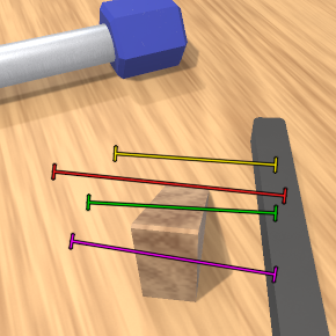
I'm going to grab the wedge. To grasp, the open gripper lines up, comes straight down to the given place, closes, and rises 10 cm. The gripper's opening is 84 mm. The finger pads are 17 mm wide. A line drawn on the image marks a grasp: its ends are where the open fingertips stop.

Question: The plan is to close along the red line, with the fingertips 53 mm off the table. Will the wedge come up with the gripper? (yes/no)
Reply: no
